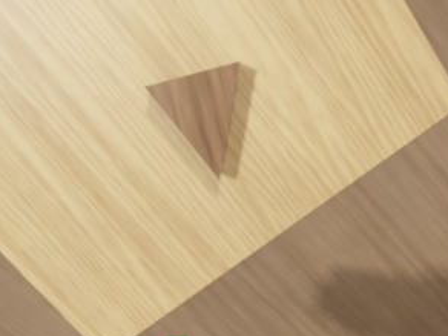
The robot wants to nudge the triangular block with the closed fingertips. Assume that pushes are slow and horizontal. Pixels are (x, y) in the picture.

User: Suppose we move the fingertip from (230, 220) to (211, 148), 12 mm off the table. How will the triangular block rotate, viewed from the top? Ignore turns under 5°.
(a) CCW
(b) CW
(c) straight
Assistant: c
